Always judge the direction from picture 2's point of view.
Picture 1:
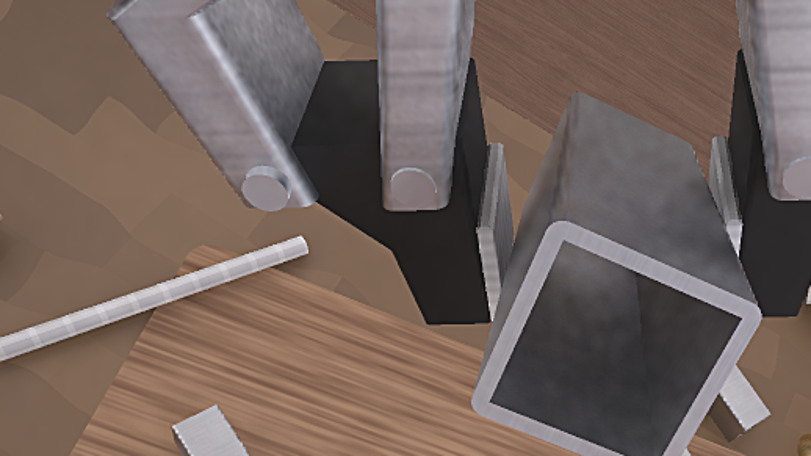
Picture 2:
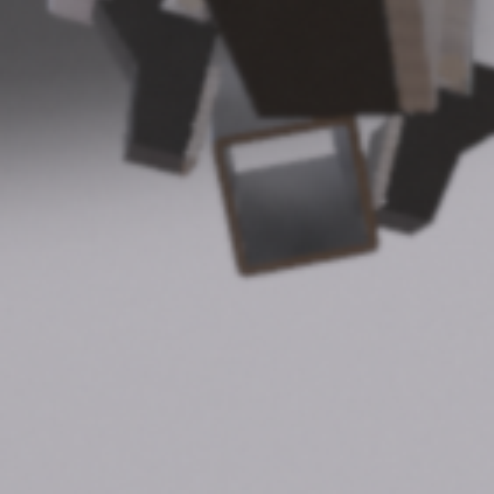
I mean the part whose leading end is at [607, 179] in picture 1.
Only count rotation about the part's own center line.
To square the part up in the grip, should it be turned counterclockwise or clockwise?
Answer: clockwise
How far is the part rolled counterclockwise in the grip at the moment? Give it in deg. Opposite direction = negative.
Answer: 26.1
